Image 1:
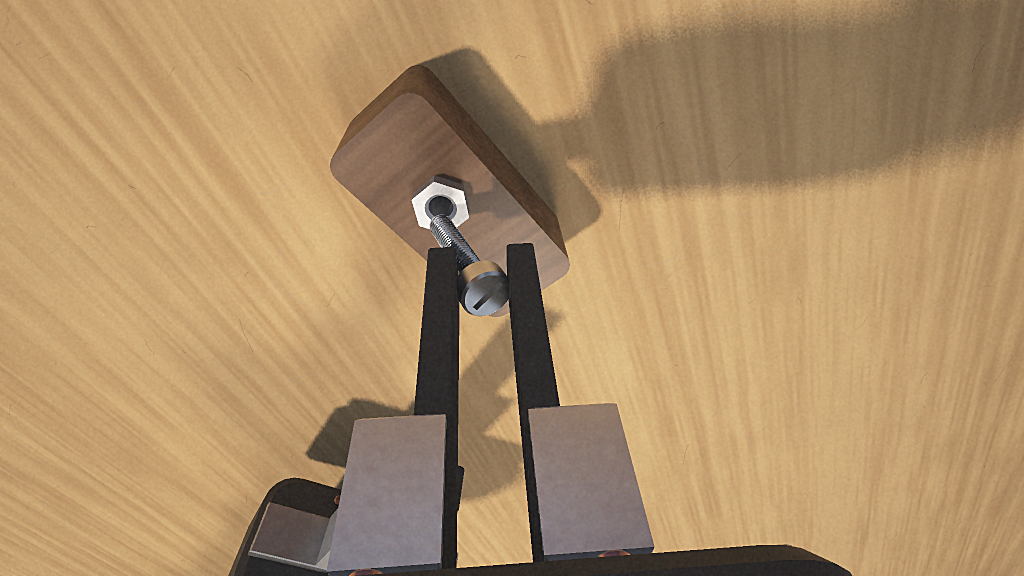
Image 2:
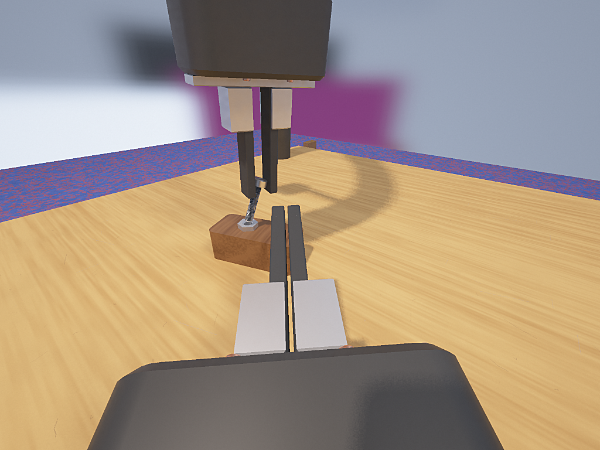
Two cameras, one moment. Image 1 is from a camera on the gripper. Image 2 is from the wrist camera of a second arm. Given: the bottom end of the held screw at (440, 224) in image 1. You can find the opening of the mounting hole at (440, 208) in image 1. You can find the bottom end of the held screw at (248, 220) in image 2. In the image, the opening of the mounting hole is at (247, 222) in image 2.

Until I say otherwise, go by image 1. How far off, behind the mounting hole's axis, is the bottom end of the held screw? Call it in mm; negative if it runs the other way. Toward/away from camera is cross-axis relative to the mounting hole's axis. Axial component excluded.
+3.6
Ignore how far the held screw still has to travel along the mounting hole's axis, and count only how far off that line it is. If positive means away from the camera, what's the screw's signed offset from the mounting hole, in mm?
+3.6 mm
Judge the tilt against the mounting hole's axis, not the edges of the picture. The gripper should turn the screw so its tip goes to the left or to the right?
So the tip goes to the right.
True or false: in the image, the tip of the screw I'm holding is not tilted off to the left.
False
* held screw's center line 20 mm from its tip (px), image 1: (460, 254)
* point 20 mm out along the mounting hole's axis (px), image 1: (438, 239)
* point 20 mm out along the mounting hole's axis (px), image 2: (246, 204)
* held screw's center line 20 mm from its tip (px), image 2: (253, 201)
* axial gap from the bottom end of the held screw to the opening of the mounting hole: 4.3 mm
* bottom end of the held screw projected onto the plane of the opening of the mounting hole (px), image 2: (248, 224)
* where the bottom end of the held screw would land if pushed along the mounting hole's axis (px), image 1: (440, 218)
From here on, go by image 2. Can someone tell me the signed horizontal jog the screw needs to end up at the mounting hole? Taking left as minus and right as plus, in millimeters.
-1.0 mm
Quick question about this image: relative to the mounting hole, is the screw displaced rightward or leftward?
It's displaced rightward.
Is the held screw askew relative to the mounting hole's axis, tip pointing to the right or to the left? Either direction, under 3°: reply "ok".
left
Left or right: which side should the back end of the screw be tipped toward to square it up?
Left
